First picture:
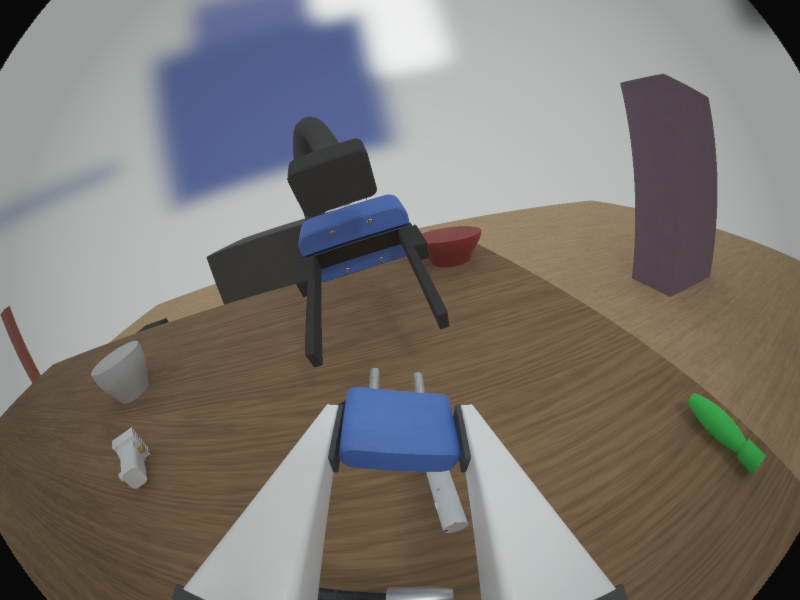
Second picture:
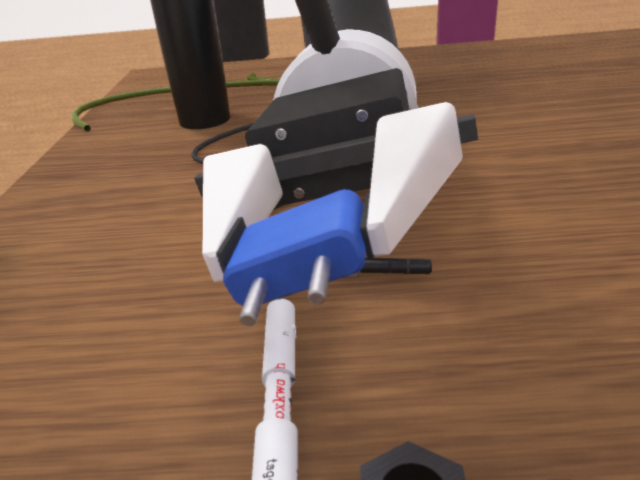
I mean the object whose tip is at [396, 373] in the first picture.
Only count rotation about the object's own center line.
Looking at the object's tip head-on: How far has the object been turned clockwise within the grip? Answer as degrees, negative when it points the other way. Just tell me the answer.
-9.6

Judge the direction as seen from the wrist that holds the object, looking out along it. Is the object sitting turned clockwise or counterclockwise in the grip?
clockwise

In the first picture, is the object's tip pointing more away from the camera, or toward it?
away
